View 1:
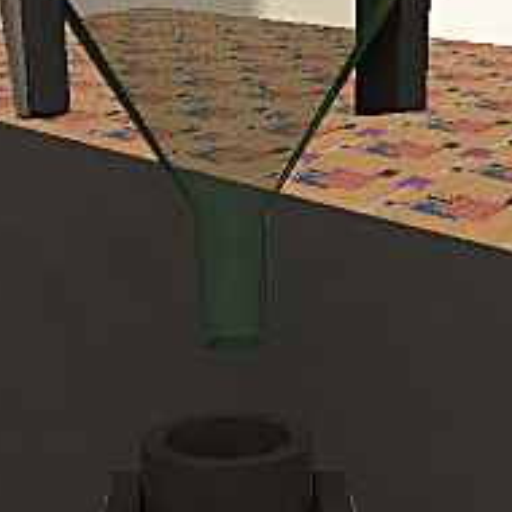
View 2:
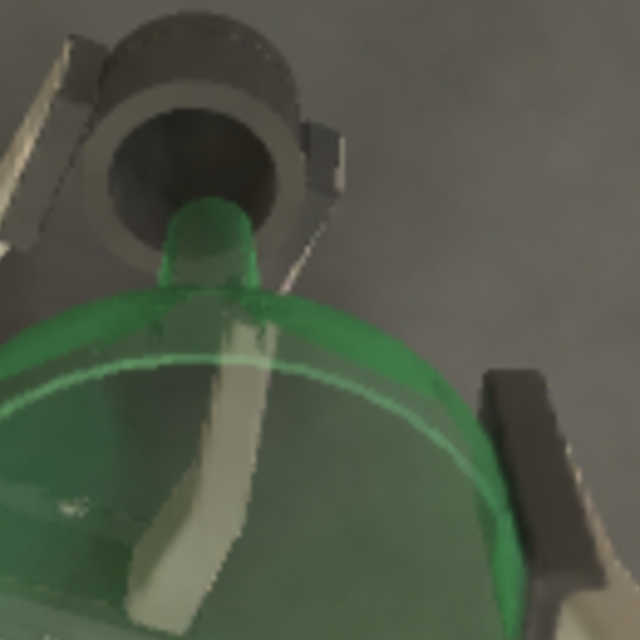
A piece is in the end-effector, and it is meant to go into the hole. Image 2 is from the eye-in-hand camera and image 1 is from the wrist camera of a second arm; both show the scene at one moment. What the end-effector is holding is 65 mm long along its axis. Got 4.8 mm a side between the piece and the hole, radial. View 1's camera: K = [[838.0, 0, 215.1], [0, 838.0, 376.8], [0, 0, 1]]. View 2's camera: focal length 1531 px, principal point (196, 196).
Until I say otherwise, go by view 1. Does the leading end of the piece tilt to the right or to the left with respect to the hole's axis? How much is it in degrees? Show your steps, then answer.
Leading end at (233, 344)
50 mm back along its center line: (226, 34)
If it were straight, that would be at (226, 34)
The difference has a component of 0.2 px to the right
At about 6.35 px/mm, that's 0.2 / 6.35 = 0.0 mm
Its back end leans asin(0.0 / 50) = 0° that way
So: 0°
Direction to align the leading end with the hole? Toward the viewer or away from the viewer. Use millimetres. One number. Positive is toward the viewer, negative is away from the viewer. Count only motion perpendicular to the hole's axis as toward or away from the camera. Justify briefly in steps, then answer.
View 1: leading end at (233, 344), hole at (226, 436)
View 2: leading end at (209, 233), hole at (192, 184)
Let g be the gap along the axis, d the offset away from view 1's camera, and s the offset to the right in view 1
s ≈ 1.6 mm
In view 1 it looks 15.8 mm out along the axis: 0.95 g + 0.32 d = 15.8
In view 2 it looks 5.9 mm out along the axis: 0.47 g - 0.83 d + 0.3 s = 5.9
Solving: g = 15.8 mm, d = 2.4 mm
So: 2.4
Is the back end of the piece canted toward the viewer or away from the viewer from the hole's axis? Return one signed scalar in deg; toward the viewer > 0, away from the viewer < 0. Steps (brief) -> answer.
If it were straight, the piece would be seen about 78° from end-on
It's seen about 78° from end-on
Its back end leans 78 - 78 = 0°
So: 0
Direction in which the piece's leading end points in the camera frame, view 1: [0.03, 0.97, 0.25]
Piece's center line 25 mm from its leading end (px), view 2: (208, 349)
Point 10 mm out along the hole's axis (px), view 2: (191, 222)
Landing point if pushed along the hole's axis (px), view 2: (210, 173)
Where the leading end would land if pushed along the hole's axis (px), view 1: (235, 431)
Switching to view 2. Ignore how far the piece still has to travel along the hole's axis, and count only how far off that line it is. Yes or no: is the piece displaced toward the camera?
Yes
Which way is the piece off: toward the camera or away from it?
Toward the camera, 1.7 mm.
